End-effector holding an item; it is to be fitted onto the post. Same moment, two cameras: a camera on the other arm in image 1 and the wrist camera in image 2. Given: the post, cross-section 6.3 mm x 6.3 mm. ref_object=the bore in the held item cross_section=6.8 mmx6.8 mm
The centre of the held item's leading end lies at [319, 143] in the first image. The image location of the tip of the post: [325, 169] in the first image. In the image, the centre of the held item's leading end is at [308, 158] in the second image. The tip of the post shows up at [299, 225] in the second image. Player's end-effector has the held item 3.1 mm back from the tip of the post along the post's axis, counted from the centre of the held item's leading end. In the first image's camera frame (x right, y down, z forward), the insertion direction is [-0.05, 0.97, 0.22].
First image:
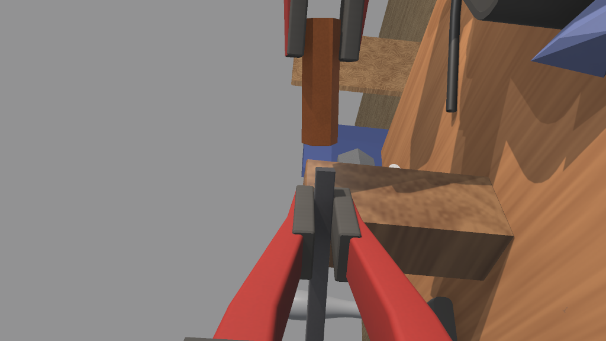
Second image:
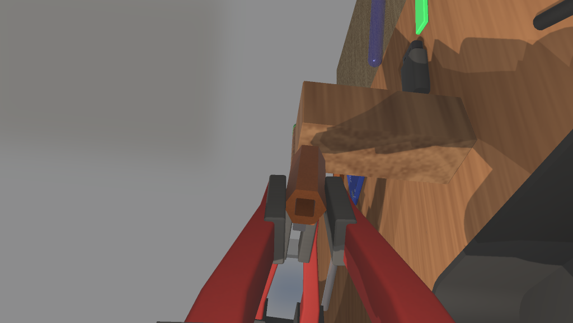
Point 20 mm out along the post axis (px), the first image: [329, 109]
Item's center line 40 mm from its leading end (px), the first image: [321, 43]
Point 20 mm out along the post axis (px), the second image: [299, 246]
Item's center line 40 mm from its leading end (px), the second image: [305, 196]
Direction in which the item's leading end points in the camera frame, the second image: [0.08, -0.35, 0.93]
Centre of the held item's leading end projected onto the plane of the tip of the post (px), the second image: [308, 156]
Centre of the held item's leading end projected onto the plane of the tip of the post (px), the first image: [319, 150]
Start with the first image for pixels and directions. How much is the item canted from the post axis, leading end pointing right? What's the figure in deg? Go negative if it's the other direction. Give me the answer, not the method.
3
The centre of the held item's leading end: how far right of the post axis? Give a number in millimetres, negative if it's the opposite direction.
-3
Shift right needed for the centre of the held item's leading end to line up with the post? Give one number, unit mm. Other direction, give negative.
3
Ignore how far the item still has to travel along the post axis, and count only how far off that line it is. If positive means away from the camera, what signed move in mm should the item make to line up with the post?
-36 mm
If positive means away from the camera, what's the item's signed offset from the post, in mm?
+36 mm
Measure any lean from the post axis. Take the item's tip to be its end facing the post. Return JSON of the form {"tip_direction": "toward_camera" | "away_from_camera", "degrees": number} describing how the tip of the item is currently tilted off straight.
{"tip_direction": "away_from_camera", "degrees": 2}
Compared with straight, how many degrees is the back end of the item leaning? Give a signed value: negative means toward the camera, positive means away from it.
-2°
